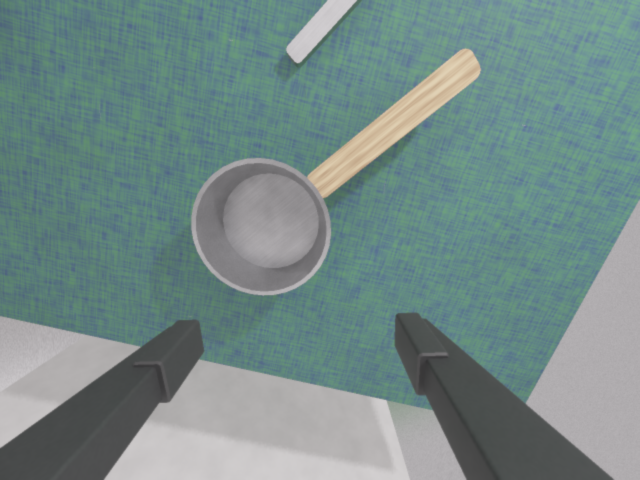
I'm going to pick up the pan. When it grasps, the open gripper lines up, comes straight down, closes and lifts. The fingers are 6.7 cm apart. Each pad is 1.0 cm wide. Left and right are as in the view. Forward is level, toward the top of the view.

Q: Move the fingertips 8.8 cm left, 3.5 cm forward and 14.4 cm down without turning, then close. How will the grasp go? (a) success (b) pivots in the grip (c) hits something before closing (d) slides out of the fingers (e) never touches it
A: b

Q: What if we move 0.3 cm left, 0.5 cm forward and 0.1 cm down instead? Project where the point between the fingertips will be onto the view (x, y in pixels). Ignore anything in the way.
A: (289, 319)

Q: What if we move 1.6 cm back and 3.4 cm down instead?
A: (304, 320)

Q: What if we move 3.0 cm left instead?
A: (213, 332)

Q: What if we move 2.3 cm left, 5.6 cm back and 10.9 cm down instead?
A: (284, 313)

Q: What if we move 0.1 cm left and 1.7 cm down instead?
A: (299, 308)

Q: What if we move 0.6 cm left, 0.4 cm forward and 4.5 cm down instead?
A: (293, 274)

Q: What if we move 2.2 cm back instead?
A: (299, 385)

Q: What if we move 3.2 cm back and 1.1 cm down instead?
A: (301, 383)
